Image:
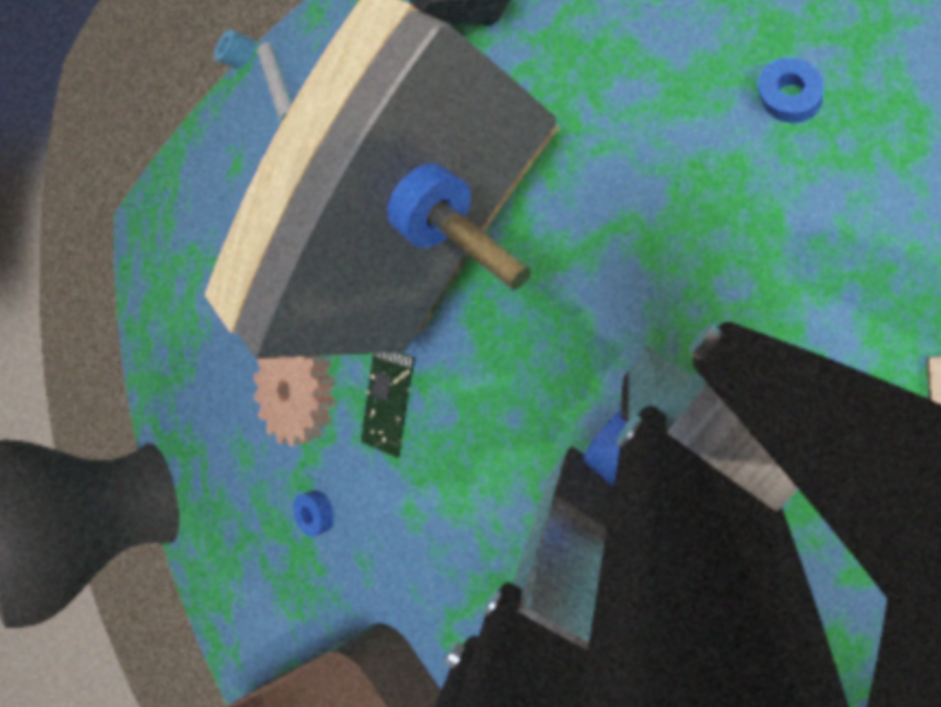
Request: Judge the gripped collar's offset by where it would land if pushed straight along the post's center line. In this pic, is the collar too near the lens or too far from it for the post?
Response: Too far

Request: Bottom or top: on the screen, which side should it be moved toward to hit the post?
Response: top
